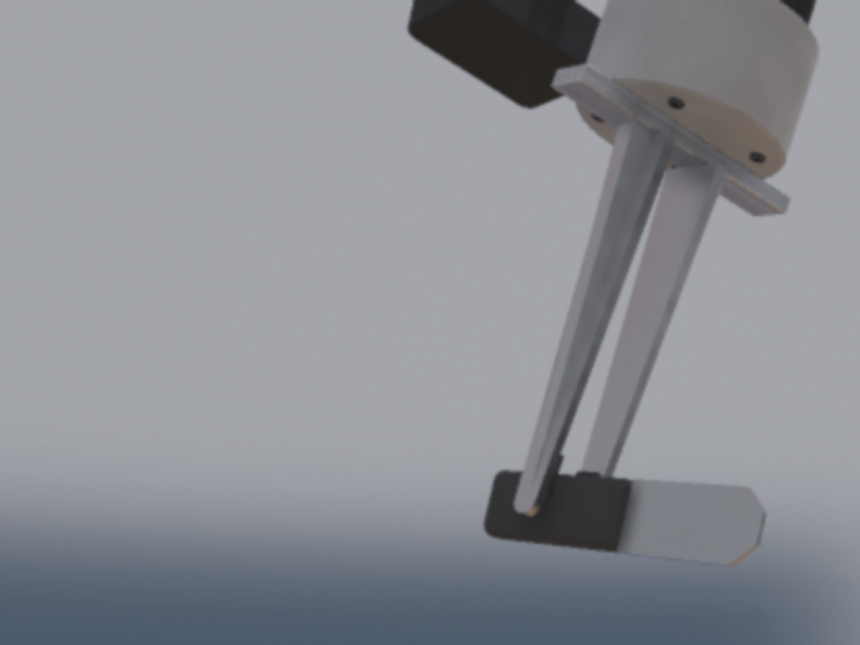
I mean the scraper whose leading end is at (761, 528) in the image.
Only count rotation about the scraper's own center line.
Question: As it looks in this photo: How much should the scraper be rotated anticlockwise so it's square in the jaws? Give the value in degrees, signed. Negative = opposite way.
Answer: -7
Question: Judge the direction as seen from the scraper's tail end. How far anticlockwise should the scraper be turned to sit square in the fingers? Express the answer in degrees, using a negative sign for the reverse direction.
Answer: 7
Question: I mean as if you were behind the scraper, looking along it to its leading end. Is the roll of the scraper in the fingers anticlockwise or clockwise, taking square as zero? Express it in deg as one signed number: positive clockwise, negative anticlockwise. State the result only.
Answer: 7
